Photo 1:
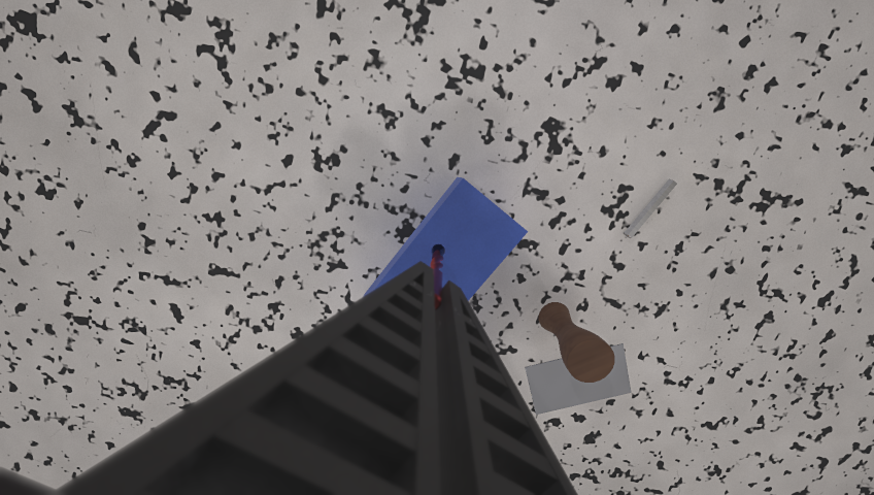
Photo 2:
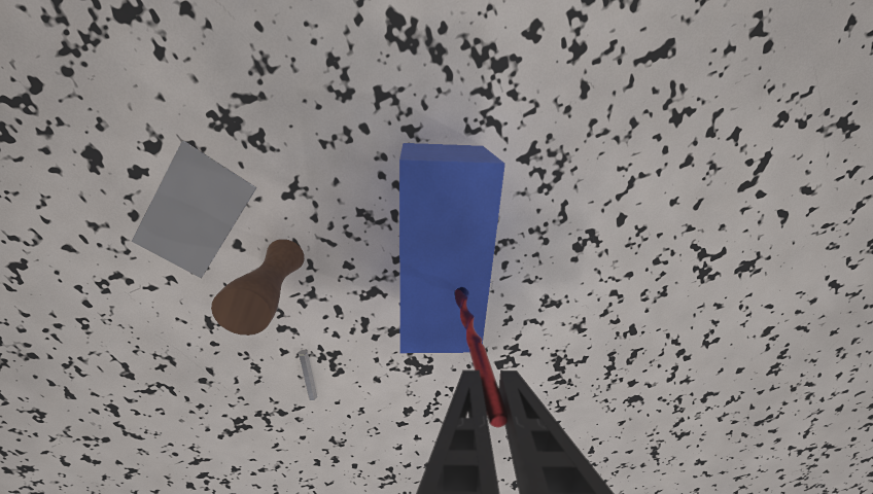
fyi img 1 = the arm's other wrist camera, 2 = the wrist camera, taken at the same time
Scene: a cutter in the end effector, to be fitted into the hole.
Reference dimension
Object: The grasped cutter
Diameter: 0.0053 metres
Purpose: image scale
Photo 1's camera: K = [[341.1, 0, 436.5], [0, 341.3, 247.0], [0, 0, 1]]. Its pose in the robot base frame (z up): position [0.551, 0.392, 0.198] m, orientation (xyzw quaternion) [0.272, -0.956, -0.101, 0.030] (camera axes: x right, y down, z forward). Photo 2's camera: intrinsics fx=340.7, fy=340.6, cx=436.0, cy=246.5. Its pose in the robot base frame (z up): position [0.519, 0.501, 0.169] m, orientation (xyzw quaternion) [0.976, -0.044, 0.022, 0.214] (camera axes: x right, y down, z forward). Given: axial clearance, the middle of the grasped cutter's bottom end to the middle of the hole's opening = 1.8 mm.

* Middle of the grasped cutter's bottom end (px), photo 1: [438, 255]
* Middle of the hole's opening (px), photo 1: [438, 250]
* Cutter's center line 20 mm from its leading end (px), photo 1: [436, 265]
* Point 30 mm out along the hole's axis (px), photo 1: [438, 268]
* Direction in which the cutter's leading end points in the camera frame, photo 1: [0.03, -0.19, 0.98]
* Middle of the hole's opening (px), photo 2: [461, 293]
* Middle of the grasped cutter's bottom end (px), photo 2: [459, 293]
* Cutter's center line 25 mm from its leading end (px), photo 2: [471, 330]
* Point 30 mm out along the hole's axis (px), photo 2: [472, 339]
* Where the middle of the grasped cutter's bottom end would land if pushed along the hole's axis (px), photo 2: [459, 290]
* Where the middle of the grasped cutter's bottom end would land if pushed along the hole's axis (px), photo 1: [438, 254]
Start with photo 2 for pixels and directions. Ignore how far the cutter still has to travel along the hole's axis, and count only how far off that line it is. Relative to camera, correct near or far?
Far
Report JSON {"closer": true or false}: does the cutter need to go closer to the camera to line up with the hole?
{"closer": false}
